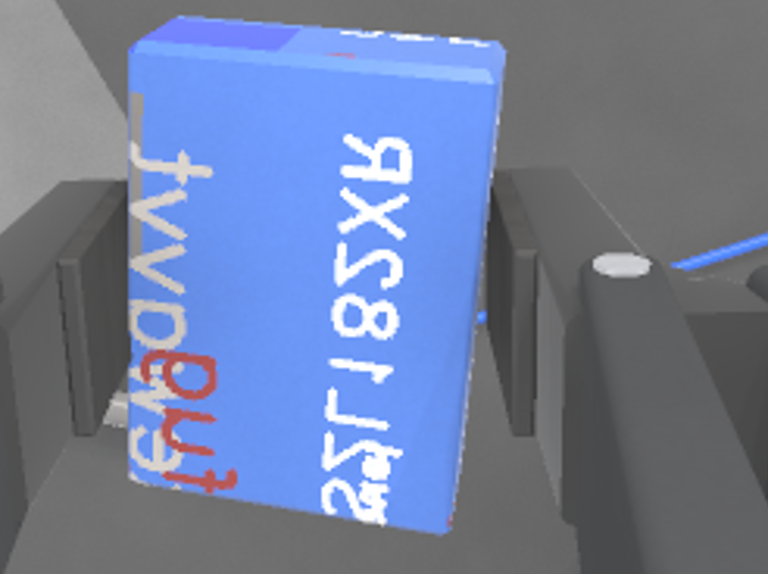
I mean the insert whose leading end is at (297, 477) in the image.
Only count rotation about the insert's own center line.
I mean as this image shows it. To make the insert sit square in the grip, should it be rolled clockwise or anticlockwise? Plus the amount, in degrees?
Anticlockwise, 8 deg
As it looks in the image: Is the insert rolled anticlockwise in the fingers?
No
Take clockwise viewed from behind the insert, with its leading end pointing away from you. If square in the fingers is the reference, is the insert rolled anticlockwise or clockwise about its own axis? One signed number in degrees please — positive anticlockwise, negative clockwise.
-8
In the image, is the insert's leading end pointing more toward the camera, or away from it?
Away
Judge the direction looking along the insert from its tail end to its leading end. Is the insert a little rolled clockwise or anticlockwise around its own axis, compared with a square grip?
Clockwise
